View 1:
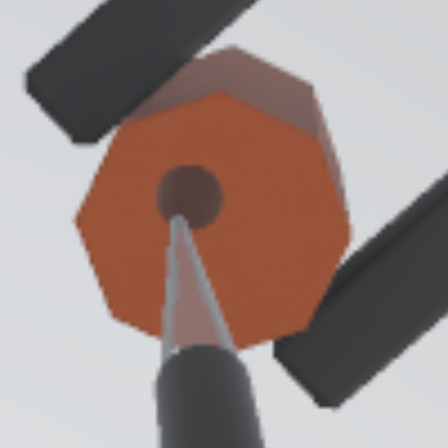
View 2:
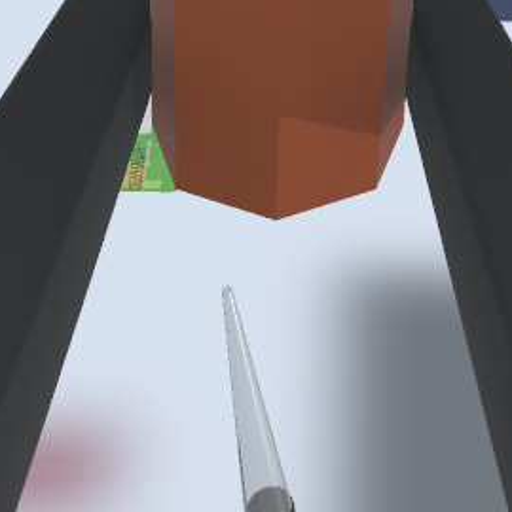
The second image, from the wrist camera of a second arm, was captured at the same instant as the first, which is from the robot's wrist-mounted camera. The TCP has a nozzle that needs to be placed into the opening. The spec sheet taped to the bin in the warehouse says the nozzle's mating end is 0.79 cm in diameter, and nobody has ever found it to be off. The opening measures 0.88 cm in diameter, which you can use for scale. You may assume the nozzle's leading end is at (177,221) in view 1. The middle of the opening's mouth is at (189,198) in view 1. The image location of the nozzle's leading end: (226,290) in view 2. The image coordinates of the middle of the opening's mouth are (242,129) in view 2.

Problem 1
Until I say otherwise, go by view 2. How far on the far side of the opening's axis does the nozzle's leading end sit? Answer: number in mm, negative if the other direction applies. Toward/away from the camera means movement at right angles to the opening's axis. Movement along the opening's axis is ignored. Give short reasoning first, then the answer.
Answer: Tip at (226,290), opening at (242,129)
Gap along the axis ≈ 26.8 mm
Pushed straight in, it lands at (229,137)
Its miss has a component of 7.3 px closer to the camera
Scale that way ≈ 4.53 px/mm
Offset = 7.3 / 4.53 = 1.6 mm
Answer: -1.6
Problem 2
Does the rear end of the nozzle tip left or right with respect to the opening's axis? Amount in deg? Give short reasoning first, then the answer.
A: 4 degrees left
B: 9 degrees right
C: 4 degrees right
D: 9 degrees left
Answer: Tip at (226,290)
30 mm back along its center line: (254,437)
If it were straight, that would be at (224,441)
The difference has a component of 30.1 px right
At about 6.29 px/mm, that's 30.1 / 6.29 = 4.8 mm
Its rear end leans asin(4.8 / 30) = 9° that way, so its tip points left
Answer: B
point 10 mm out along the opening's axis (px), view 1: (185,213)
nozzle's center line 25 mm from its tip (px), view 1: (189,299)
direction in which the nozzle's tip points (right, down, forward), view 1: [-0.16, -0.37, 0.92]
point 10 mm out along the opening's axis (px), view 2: (241,187)
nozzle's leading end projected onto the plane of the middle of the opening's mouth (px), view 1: (190,179)
